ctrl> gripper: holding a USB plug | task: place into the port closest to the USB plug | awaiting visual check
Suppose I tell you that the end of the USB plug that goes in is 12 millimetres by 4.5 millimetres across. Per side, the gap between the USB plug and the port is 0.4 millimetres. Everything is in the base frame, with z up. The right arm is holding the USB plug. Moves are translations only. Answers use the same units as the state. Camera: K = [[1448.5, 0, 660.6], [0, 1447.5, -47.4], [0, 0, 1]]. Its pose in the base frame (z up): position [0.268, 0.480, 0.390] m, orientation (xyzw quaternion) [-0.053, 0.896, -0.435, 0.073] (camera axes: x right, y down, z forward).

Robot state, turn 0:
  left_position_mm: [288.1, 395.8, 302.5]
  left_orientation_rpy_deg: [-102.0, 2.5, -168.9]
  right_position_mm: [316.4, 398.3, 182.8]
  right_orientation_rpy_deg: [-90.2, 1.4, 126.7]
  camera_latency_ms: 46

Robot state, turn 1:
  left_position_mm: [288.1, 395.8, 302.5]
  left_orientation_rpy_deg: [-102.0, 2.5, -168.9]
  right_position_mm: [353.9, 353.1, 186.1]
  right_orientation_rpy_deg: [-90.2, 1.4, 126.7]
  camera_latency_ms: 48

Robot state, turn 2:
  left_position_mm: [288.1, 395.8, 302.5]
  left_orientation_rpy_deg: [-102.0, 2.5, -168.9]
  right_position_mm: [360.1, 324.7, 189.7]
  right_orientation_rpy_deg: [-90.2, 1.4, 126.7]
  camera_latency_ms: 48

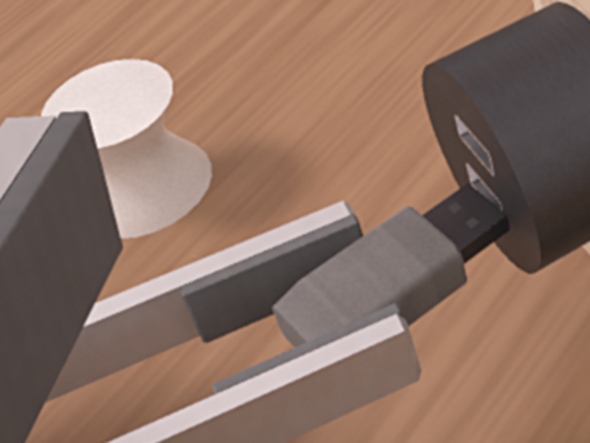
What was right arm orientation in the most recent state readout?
[-90.2, 1.4, 126.7]
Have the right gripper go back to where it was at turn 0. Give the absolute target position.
[316.4, 398.3, 182.8]
